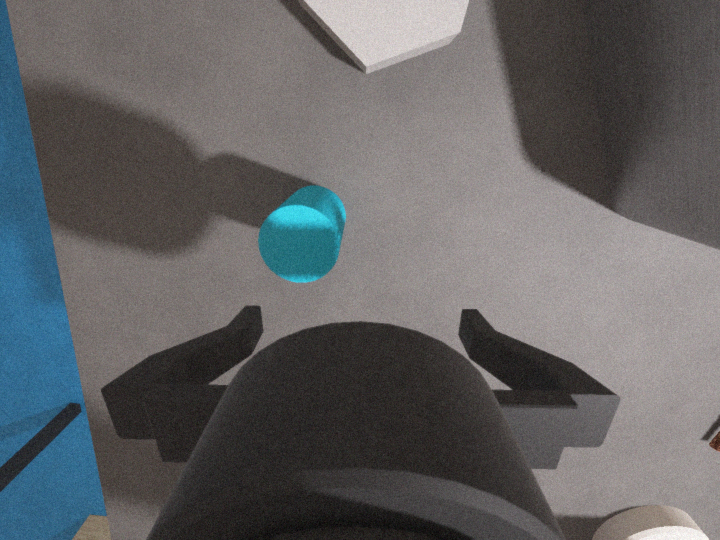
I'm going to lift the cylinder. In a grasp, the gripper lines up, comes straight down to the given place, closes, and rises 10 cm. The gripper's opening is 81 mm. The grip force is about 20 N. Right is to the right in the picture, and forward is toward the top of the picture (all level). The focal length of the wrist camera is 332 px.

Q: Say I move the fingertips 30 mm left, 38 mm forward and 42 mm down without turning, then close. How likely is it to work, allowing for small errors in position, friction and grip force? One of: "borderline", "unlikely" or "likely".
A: borderline
